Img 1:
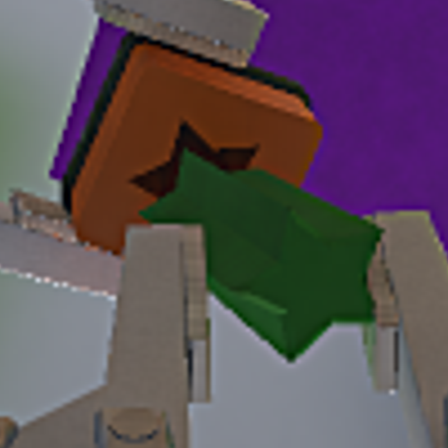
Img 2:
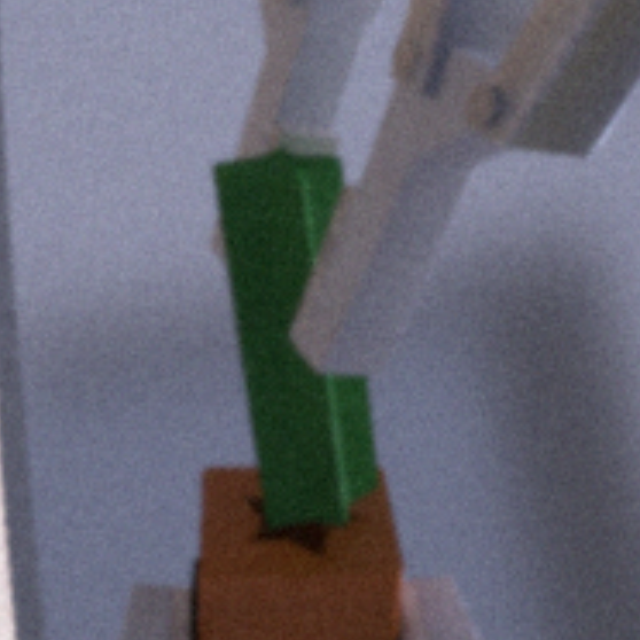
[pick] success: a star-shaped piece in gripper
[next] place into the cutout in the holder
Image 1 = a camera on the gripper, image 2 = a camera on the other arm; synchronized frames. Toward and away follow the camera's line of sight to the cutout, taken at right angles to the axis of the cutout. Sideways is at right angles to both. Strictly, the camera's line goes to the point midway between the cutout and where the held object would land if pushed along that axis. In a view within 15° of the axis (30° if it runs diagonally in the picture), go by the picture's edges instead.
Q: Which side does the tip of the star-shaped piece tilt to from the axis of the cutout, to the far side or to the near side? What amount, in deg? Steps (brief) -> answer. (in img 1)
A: Tip at (204, 208)
50 mm back along its center line: (311, 280)
If it were straight, that would be at (253, 327)
The difference has a component of 21.1 px to the near side
At about 8.38 px/mm, that's 21.1 / 8.38 = 2.5 mm
Its back end leans asin(2.5 / 50) = 3° that way, so its tip points to the far side
Answer: 3° to the far side
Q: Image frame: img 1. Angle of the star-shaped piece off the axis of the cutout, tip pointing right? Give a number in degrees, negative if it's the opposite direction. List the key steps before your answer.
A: Tip at (204, 208)
50 mm back along its center line: (311, 280)
If it were straight, that would be at (253, 327)
The difference has a component of 71.4 px right
At about 9.53 px/mm, that's 71.4 / 9.53 = 7.5 mm
Its back end leans asin(7.5 / 50) = 9° that way, so its tip points left
Answer: -9
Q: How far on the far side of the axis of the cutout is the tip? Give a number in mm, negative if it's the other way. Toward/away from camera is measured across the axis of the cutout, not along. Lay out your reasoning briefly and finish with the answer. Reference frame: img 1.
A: Img 1: tip at (204, 208), cutout at (199, 183)
Img 2: tip at (316, 503), cutout at (297, 518)
Let g be the gap along the axis, d the offset away from img 1's camera, and s the offset to the right in img 1
s ≈ -0.6 mm
In img 1 it looks 3.5 mm out along the axis: 0.27 g + 0.96 d = 3.5
In img 2 it looks 2.3 mm out along the axis: 0.78 g + 0.46 d + 0.42 s = 2.3
Solving: g = 1.3 mm, d = 3.3 mm
Answer: 3.3
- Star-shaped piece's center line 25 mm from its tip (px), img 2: (296, 354)
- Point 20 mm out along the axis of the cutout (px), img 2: (301, 405)
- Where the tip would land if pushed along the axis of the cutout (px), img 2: (316, 510)
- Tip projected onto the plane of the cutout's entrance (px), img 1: (203, 205)
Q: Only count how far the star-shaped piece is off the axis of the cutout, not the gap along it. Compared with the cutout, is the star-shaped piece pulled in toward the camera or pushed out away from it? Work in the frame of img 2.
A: Pushed out
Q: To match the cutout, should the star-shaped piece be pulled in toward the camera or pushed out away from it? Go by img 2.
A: Pulled in
